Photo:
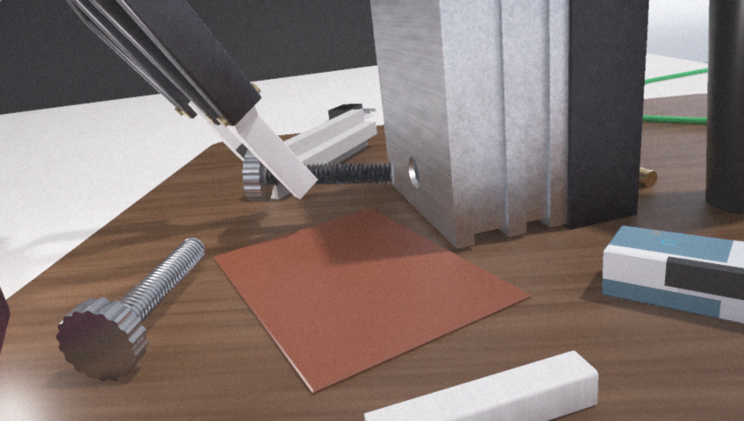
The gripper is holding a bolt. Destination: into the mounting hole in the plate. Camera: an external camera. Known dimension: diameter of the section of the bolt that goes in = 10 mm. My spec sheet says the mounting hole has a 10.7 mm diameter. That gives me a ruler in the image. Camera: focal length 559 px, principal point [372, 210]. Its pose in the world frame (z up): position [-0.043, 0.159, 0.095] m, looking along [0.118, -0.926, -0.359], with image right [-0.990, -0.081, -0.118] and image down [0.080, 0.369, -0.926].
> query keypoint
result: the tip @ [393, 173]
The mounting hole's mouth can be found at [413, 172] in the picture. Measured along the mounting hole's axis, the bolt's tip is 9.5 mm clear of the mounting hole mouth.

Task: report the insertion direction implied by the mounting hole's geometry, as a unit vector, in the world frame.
[-0.94, -0.33, 0.00]
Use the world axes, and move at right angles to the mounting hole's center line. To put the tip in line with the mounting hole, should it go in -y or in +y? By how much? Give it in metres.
-y, 0.001 m
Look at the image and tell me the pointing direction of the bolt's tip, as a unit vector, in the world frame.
[-1.00, 0.01, -0.08]
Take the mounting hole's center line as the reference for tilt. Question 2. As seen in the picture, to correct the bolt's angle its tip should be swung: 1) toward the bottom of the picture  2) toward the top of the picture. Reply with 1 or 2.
2
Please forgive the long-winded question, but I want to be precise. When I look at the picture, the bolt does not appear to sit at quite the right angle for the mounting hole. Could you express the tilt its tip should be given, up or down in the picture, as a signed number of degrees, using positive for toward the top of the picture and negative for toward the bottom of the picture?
+10°
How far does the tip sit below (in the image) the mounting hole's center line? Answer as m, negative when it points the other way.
-0.001
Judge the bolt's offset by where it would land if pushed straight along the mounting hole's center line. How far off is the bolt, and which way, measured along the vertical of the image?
1 mm toward the top
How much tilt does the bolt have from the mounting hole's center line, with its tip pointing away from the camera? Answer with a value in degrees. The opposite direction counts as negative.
-18
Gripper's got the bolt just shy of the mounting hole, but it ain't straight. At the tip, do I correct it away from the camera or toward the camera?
Away
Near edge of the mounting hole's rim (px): [417, 171]
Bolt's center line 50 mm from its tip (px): [281, 174]
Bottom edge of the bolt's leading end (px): [393, 184]
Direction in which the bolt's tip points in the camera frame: [1.00, -0.01, -0.10]
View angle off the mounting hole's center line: 74°
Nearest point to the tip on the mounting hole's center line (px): [393, 176]
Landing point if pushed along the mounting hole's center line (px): [414, 169]
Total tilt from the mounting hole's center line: 20°
